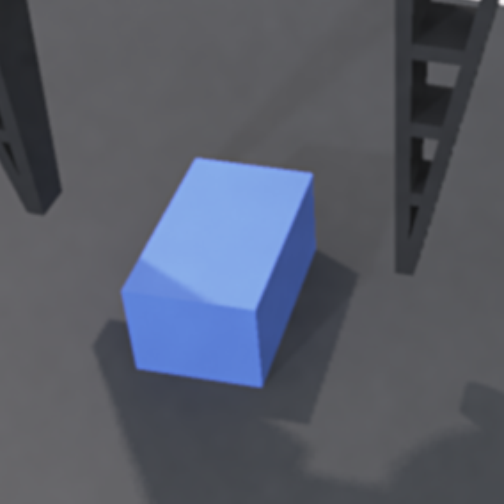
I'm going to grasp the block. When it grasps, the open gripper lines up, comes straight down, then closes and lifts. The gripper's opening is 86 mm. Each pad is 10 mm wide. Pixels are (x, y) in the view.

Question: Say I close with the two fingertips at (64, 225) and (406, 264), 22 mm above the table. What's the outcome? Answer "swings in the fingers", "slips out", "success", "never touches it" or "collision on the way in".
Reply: success
